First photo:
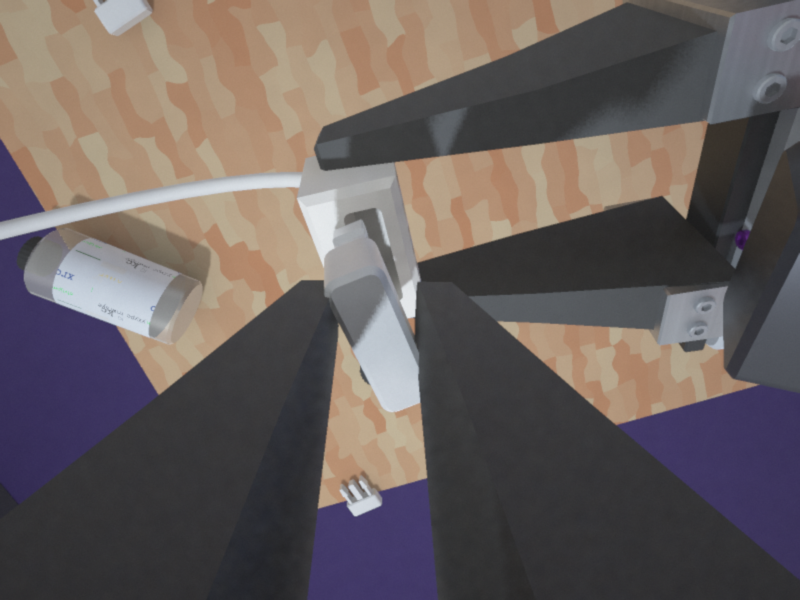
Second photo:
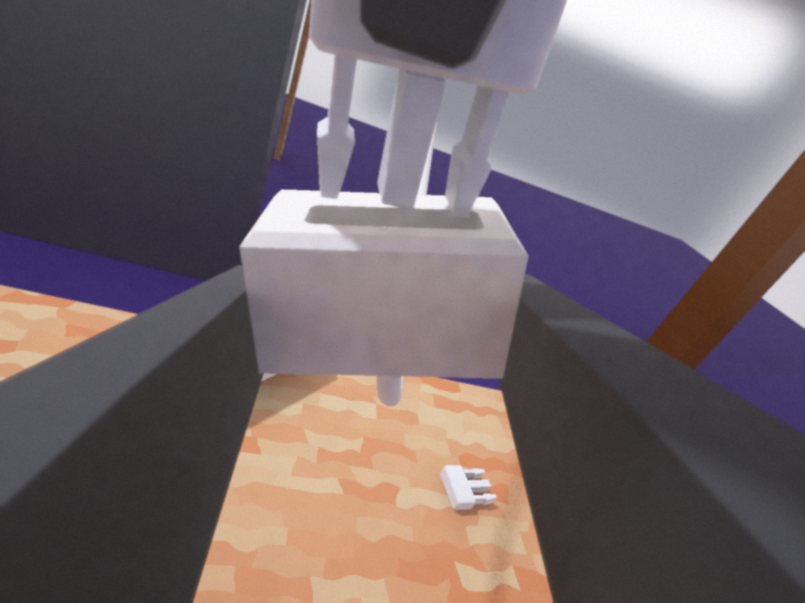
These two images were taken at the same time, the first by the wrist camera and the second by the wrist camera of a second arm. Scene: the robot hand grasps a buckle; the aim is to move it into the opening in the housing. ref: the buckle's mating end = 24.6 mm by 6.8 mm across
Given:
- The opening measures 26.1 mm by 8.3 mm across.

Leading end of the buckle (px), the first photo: (366, 268)
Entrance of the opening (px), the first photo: (375, 260)
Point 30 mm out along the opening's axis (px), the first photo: (381, 355)
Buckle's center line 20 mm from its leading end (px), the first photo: (376, 312)
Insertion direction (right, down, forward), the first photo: [-0.08, -0.63, 0.78]
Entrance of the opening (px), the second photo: (394, 216)
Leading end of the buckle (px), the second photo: (394, 197)
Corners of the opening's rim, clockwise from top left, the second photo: (311, 204), (476, 210), (486, 230), (302, 223)
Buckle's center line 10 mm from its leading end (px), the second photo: (409, 131)
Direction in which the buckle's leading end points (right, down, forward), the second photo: [-0.21, 0.77, 0.60]
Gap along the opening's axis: 2.2 mm
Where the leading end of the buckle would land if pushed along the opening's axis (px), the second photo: (394, 211)
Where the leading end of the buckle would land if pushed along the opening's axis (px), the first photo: (366, 263)
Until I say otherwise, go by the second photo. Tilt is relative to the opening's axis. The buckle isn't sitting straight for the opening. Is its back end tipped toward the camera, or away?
Toward
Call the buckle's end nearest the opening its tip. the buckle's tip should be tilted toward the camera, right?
yes
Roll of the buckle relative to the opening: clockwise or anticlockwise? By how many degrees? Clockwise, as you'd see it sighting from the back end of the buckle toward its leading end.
7.0° anticlockwise
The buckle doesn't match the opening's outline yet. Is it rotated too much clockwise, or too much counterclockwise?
It's rotated too much counterclockwise.
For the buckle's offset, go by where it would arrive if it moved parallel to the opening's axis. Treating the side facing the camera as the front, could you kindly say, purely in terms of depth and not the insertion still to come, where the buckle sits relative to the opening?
Behind it
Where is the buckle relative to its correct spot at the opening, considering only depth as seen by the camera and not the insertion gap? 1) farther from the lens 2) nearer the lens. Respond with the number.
1
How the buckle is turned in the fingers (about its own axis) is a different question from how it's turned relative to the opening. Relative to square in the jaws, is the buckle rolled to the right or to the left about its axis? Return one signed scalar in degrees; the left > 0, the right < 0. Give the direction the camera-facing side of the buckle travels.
-22.1
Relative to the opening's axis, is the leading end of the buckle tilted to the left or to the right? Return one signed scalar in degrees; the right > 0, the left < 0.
-9.6
